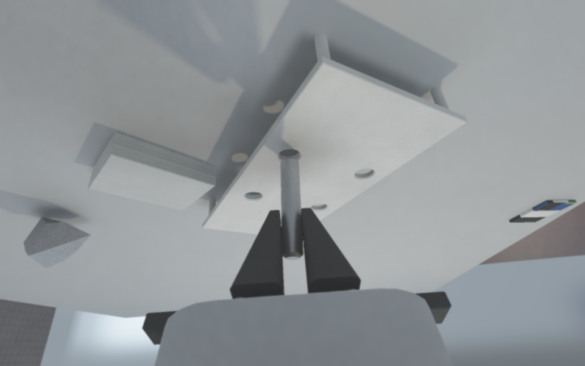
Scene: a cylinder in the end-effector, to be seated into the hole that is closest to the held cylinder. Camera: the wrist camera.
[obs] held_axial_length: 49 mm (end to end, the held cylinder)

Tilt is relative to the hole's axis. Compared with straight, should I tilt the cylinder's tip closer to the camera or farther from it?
Farther from the camera.
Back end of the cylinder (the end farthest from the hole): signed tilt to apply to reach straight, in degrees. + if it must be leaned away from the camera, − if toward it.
-2°
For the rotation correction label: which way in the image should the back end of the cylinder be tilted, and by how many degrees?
Right, 2°
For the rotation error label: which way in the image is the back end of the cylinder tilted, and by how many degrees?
Left, 2°
